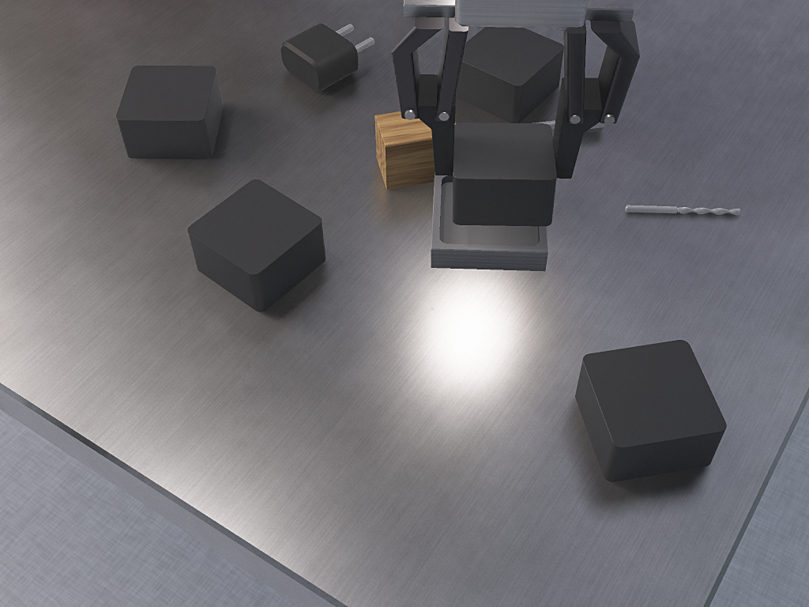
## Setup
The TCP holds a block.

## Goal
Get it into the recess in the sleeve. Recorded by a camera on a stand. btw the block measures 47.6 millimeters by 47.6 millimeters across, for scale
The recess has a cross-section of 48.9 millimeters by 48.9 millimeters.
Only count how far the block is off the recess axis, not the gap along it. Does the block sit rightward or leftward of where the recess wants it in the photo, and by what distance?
Rightward, 5.2 mm
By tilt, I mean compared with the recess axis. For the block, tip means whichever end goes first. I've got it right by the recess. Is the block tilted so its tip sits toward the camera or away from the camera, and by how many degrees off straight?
Tip toward the camera, 7.3°
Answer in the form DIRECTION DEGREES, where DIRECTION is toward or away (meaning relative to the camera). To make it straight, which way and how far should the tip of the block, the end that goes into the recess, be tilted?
away 7.3
